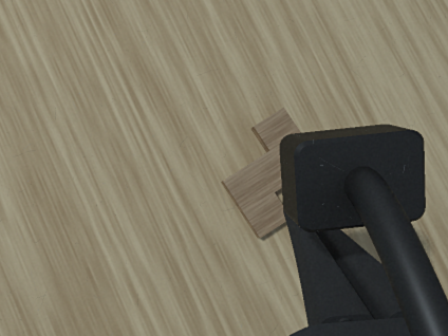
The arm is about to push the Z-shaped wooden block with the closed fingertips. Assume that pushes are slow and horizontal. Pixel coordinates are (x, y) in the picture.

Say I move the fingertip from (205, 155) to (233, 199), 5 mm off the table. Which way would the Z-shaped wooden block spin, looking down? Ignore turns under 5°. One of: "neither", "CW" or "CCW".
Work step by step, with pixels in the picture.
In the picture, it goes mostly down.
The center of mass is at (270, 172).
The push's line passes left of the center of mass.
Pushing down, left of the center of mass, turns it counterclockwise.
Answer: CCW
